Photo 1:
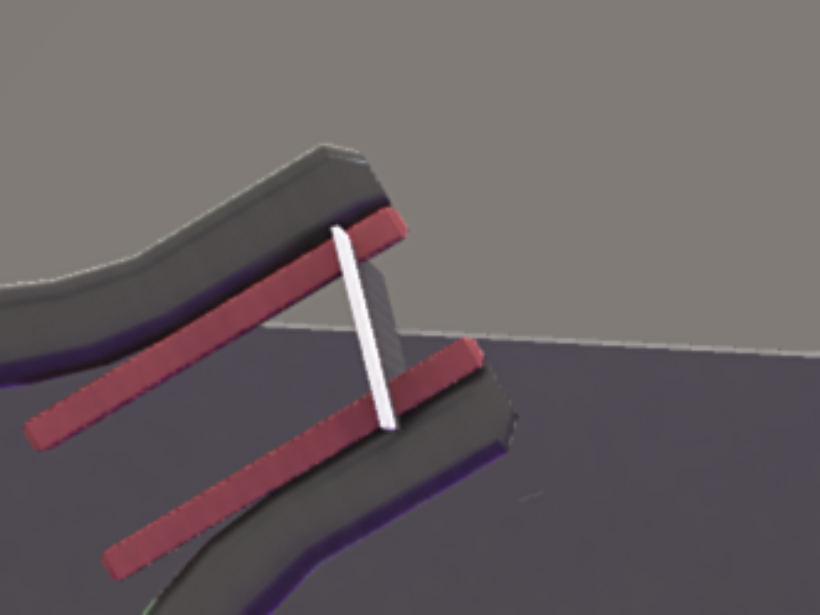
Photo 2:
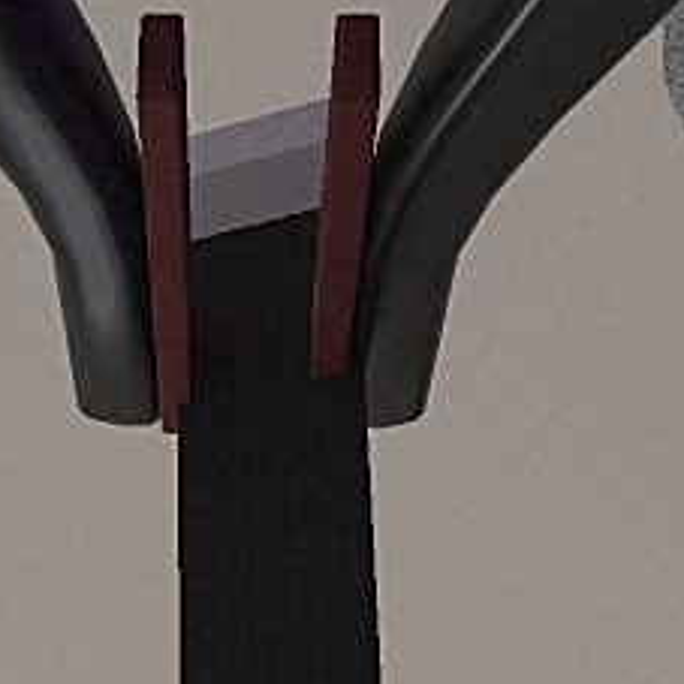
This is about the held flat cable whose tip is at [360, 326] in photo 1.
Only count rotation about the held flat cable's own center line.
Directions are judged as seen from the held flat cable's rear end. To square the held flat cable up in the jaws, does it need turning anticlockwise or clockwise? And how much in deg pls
17 degrees clockwise
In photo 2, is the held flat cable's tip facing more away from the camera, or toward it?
Away
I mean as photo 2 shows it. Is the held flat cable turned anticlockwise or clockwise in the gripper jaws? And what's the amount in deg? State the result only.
17 degrees anticlockwise
